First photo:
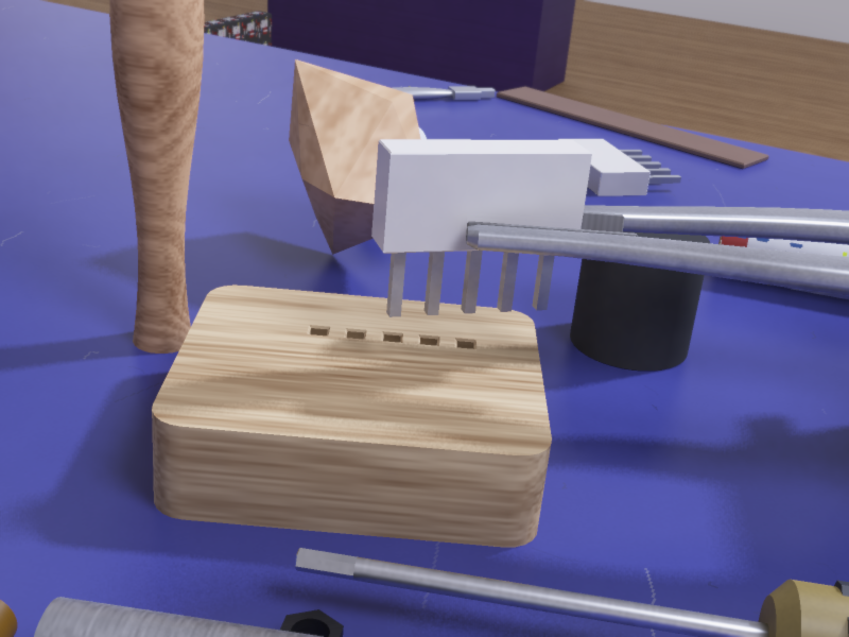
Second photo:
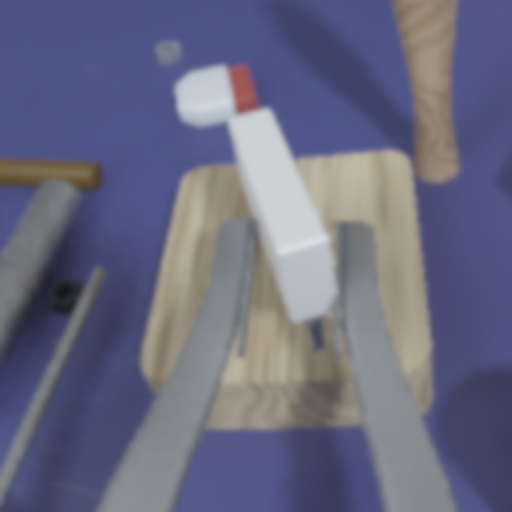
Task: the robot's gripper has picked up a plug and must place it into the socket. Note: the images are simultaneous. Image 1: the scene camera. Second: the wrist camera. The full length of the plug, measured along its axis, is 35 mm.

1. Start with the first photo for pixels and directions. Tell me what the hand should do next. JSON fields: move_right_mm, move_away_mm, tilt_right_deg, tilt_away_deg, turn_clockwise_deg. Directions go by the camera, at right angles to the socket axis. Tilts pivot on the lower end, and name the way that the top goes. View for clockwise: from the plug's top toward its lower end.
{"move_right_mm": -15.5, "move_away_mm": 7.1, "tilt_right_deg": 0, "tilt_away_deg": -1, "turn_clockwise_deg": 18}
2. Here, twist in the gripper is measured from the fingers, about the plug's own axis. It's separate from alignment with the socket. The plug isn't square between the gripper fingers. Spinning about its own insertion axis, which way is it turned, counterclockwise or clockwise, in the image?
counterclockwise
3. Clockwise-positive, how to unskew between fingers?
+18°
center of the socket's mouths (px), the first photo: (392,336)
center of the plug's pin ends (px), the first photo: (468,311)
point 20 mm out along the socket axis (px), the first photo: (399,251)
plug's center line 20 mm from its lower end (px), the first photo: (478,219)
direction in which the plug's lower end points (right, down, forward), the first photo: [-0.08, 0.91, 0.41]
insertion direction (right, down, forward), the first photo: [-0.09, 0.90, 0.43]
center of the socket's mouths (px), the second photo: (337,269)
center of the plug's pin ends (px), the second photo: (296,291)
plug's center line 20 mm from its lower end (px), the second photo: (283,228)
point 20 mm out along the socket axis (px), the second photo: (326,211)
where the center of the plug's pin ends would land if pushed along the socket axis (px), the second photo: (304,321)
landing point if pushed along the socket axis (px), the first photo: (462,358)
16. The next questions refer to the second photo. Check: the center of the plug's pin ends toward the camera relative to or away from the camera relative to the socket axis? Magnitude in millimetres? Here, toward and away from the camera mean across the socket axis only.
13.8 mm toward
